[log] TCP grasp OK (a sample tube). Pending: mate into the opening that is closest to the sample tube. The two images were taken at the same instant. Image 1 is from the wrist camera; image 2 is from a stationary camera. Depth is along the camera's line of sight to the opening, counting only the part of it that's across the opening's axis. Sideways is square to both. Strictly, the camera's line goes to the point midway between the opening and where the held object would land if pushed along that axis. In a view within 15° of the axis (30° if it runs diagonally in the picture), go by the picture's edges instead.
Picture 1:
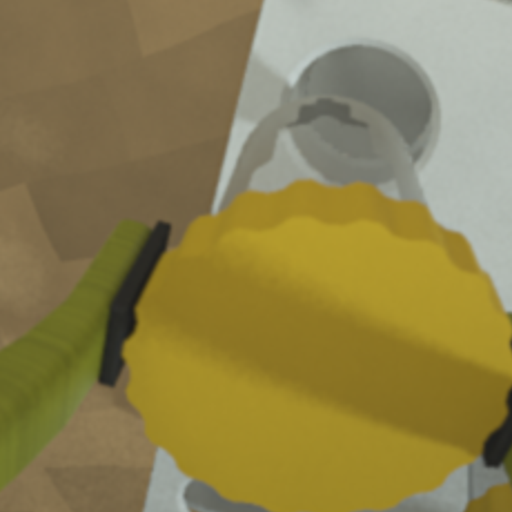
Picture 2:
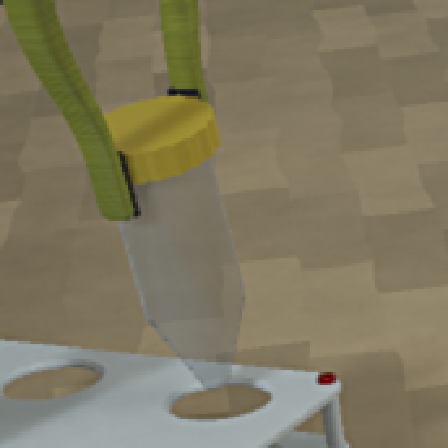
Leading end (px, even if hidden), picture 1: (325, 133)
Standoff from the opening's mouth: 1.8 mm
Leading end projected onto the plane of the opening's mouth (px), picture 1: (327, 130)
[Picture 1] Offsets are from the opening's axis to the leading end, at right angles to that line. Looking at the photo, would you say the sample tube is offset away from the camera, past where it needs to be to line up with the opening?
Yes
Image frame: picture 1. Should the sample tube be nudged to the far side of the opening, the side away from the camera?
No
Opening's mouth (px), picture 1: (358, 119)
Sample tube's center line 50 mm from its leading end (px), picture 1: (323, 255)
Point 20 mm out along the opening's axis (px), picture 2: (209, 329)
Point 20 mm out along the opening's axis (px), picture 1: (344, 148)
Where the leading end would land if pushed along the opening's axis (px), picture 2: (217, 390)
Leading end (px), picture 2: (217, 383)
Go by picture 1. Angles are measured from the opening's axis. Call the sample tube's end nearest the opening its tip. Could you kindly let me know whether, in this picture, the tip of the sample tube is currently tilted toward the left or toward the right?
The tip is tilted toward the left.
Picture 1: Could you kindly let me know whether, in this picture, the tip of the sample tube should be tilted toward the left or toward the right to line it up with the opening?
The tip should be tilted toward the right.
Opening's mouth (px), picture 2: (220, 398)
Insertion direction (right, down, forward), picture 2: [0.09, 0.86, 0.50]
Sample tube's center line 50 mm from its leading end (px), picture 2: (172, 219)
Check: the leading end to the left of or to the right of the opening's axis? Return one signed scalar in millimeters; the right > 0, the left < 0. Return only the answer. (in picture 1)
-4.2
